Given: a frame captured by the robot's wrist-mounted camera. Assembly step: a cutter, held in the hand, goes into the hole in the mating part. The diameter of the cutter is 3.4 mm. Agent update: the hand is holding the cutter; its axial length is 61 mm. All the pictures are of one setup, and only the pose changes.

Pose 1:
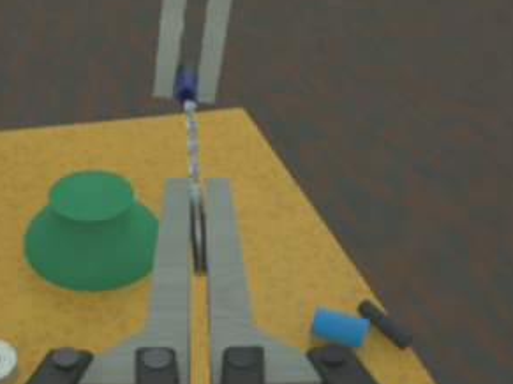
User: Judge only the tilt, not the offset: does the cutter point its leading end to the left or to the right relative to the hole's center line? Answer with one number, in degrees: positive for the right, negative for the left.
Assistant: -3
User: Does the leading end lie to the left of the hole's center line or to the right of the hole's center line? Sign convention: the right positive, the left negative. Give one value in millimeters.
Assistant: +1.3
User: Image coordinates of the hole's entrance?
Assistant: (186, 96)
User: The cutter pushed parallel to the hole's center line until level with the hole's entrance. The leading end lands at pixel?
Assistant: (190, 99)

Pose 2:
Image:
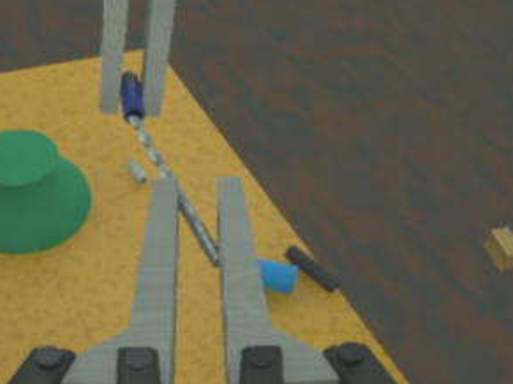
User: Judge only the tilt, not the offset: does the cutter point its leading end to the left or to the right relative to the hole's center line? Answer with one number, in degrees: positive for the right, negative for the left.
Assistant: -13
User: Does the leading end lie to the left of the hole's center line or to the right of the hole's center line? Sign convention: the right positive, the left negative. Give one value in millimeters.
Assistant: 0.0
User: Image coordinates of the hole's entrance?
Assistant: (134, 115)
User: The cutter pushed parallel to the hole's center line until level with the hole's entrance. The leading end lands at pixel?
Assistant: (134, 115)

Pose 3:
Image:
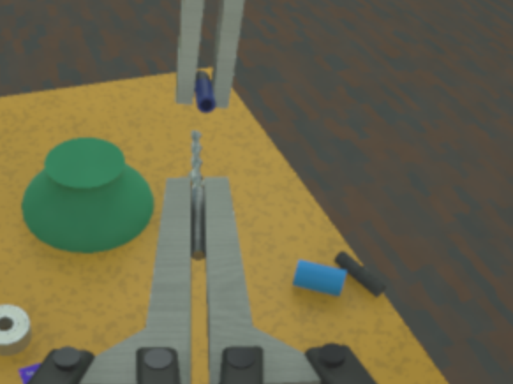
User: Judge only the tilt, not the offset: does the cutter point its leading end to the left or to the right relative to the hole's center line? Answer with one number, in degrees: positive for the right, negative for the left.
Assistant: +4
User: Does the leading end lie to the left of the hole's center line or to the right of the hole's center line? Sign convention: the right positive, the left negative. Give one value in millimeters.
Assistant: -4.9
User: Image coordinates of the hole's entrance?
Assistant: (206, 105)
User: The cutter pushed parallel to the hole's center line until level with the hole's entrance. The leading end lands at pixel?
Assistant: (189, 91)

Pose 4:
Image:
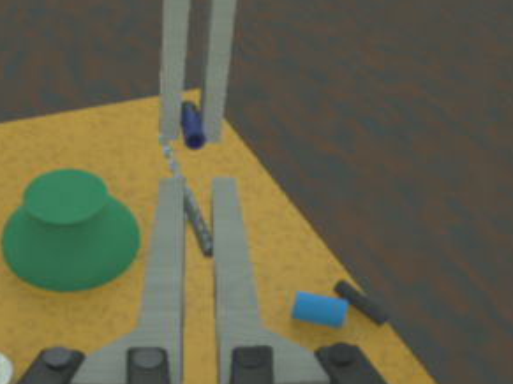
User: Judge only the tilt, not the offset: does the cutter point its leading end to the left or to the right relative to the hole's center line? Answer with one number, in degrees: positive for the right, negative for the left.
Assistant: -6
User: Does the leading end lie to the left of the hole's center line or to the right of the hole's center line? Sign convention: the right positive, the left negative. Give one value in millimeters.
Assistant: -9.6
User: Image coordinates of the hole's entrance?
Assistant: (195, 141)
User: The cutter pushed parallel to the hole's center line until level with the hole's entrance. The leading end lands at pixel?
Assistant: (162, 135)

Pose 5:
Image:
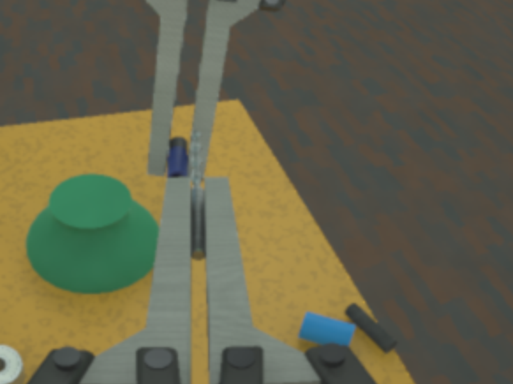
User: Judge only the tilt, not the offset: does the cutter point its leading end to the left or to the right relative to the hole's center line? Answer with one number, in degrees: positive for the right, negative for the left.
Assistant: 0
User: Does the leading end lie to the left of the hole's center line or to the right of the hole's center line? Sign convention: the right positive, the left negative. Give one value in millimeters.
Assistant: +6.0
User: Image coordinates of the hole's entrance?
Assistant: (176, 179)
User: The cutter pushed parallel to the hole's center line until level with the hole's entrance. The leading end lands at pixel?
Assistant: (196, 128)
